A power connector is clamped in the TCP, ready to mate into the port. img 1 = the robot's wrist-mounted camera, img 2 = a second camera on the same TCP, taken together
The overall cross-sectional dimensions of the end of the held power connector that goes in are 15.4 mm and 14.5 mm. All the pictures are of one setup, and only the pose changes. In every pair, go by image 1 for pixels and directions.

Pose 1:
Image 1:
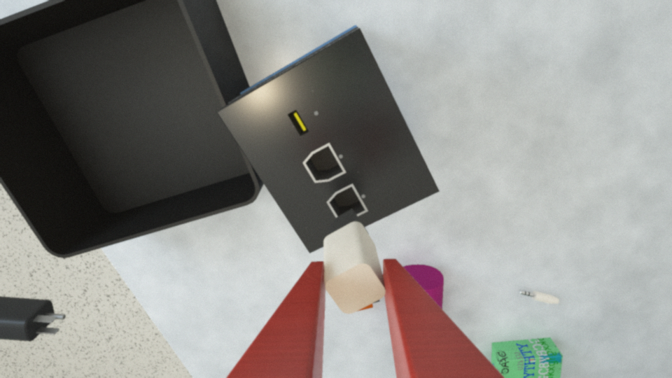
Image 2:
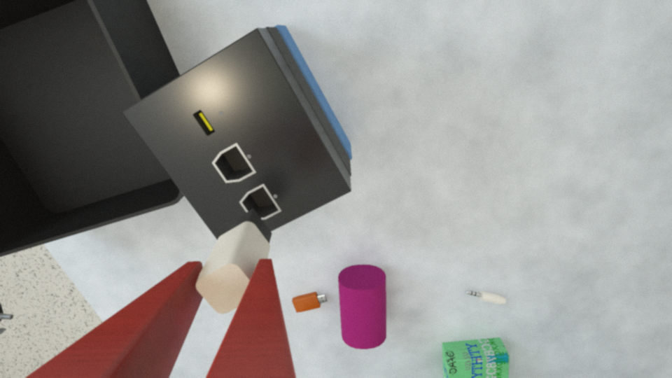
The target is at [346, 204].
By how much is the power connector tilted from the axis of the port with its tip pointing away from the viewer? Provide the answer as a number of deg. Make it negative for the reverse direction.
1
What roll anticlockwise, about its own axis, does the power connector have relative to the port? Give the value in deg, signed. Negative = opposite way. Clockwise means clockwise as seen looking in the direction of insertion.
2
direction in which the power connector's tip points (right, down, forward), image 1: [-0.03, -0.35, 0.94]
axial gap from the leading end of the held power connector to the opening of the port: 24 mm

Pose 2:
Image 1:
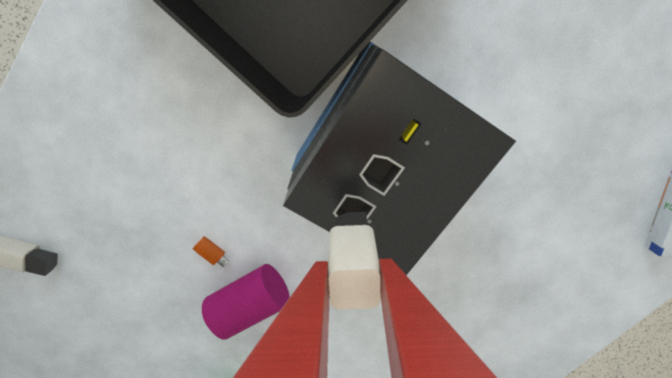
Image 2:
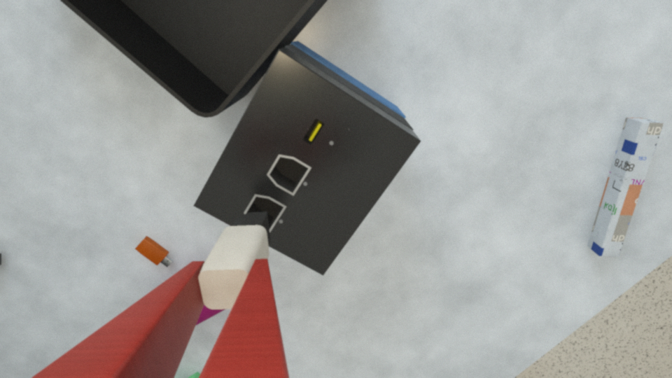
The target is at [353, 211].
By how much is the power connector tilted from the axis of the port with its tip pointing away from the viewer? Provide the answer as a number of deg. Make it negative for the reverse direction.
0
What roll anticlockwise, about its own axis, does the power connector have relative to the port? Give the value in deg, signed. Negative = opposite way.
35
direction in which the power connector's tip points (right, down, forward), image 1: [0.01, -0.37, 0.93]
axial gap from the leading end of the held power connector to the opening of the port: 18 mm

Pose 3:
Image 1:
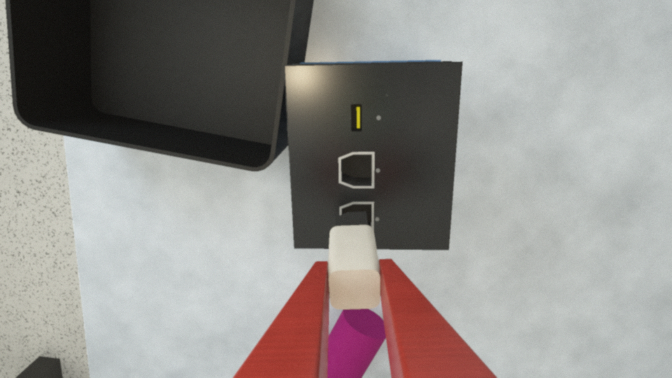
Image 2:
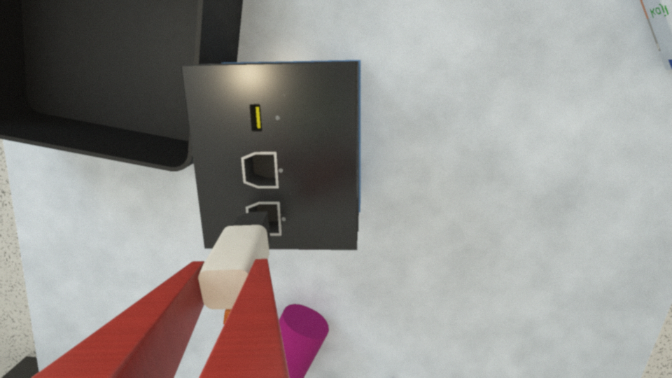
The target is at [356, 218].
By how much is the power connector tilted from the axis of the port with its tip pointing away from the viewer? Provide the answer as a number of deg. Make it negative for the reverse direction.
-4
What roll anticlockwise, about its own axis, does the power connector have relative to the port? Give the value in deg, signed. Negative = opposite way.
2
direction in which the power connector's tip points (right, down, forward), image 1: [0.01, -0.37, 0.93]
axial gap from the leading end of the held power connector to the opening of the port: 9 mm

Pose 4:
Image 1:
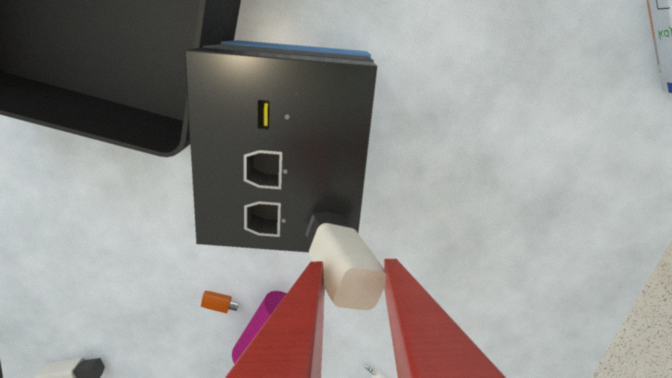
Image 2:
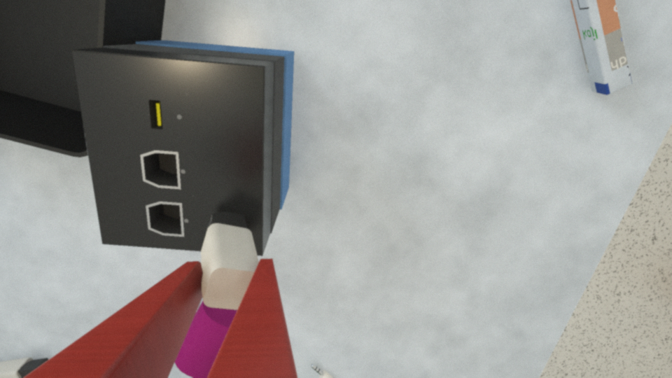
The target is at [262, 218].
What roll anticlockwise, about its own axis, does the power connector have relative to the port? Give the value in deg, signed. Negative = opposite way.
-16
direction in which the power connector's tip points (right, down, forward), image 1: [-0.31, -0.38, 0.87]
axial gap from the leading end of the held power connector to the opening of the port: 3 mm

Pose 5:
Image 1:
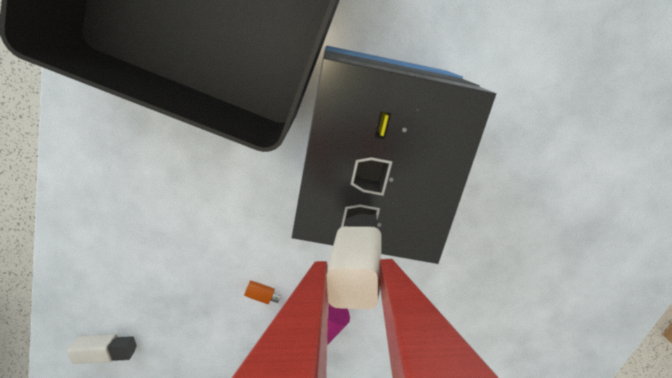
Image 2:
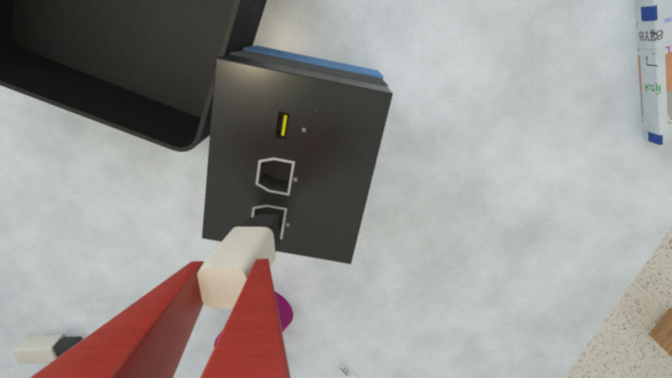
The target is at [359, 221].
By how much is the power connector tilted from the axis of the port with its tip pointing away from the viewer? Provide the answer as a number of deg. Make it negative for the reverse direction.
2
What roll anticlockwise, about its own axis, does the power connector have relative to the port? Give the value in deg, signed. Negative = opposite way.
14
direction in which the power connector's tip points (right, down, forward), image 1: [0.13, -0.34, 0.93]
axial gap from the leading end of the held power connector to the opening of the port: 12 mm

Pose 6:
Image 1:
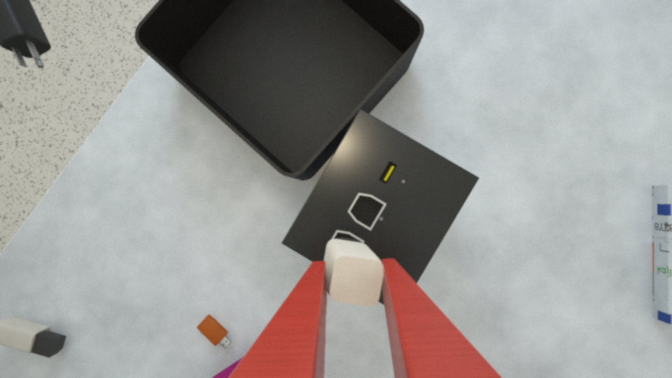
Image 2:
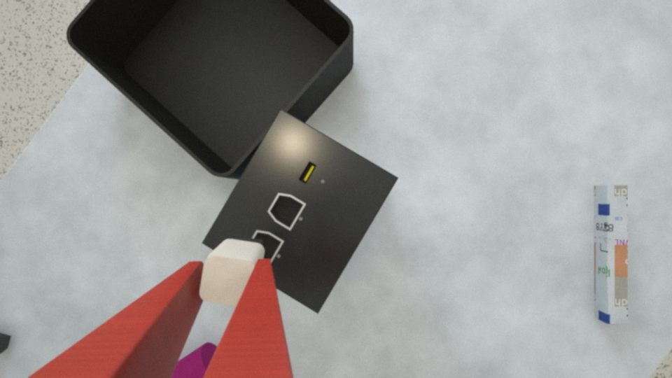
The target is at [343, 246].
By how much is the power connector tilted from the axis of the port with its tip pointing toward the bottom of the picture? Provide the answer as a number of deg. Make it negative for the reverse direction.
-3
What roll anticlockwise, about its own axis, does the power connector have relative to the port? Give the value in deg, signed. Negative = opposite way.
21
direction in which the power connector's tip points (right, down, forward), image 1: [-0.10, -0.04, 0.99]
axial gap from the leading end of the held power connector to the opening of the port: 37 mm
